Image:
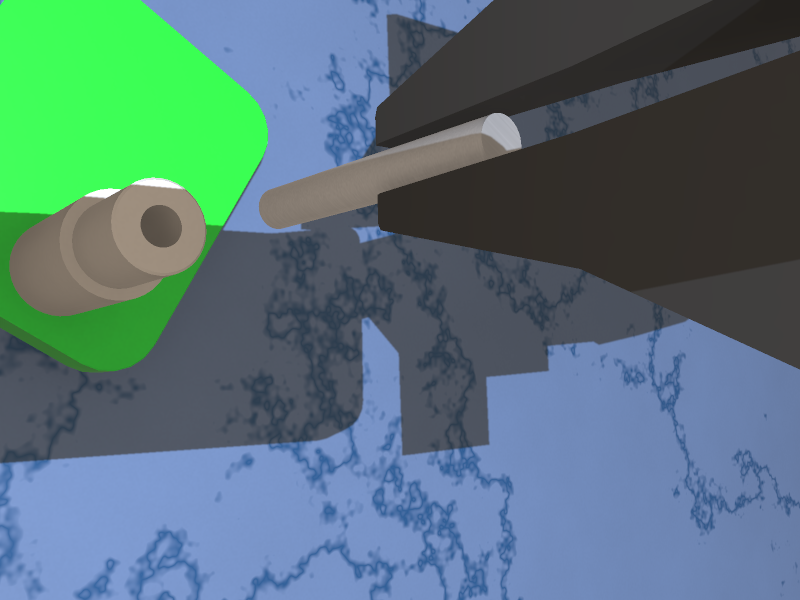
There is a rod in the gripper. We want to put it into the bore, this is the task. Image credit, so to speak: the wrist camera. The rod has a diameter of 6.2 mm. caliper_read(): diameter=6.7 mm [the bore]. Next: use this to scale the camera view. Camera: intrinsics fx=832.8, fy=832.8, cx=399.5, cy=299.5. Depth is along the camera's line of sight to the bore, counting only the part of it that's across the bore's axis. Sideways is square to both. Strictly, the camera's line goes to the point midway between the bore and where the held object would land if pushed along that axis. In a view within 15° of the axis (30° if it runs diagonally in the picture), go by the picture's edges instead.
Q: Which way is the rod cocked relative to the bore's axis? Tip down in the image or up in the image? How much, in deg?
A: 2° up
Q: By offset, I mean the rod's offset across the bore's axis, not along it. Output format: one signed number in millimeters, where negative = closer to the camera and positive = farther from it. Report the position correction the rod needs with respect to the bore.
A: -12.5
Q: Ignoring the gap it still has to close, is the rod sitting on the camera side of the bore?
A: No
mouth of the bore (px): [161, 226]
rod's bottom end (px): [276, 208]
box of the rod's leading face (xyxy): [258, 188, 293, 229]
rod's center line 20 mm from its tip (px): [353, 185]
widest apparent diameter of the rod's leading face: 41 px
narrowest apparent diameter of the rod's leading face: 34 px
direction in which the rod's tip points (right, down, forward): [-0.63, 0.07, 0.77]
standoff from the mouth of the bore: 12.5 mm
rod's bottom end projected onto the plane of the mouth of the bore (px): [237, 223]
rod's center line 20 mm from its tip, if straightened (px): [353, 181]
